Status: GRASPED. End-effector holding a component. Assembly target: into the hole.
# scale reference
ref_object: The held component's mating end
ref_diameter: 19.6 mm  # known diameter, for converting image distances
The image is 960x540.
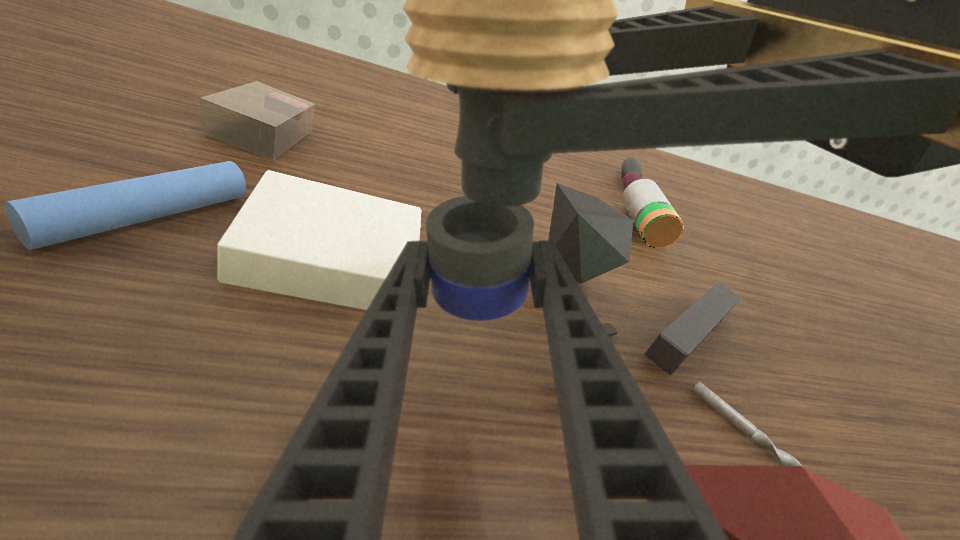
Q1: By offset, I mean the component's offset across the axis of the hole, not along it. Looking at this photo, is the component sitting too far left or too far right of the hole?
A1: It's sitting too far right.

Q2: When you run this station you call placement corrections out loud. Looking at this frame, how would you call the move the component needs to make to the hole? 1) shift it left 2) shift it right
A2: 1

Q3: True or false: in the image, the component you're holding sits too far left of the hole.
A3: False

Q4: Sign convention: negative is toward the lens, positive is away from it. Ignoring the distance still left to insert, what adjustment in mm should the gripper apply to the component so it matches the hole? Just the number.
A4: 4.4

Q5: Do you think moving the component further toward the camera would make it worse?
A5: Yes

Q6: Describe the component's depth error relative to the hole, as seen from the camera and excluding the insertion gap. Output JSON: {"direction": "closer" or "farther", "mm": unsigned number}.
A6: {"direction": "closer", "mm": 4.4}

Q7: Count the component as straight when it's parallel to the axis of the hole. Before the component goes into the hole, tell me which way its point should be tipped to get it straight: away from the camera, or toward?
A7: Away

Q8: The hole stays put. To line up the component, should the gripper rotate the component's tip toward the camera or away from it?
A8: Rotate the tip 6° away from the camera.
